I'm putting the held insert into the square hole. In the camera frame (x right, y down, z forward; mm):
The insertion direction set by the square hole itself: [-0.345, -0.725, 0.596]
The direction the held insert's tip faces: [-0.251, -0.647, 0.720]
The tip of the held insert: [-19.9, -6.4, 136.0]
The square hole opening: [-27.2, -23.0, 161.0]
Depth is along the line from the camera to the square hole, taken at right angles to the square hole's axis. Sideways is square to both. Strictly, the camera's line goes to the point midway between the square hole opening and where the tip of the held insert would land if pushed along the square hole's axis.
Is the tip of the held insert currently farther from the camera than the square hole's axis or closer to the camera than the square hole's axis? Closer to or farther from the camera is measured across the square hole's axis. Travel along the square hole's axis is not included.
closer
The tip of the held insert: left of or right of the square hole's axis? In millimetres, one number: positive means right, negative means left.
-1.8
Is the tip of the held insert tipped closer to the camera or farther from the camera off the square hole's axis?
farther
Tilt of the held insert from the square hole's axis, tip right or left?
right
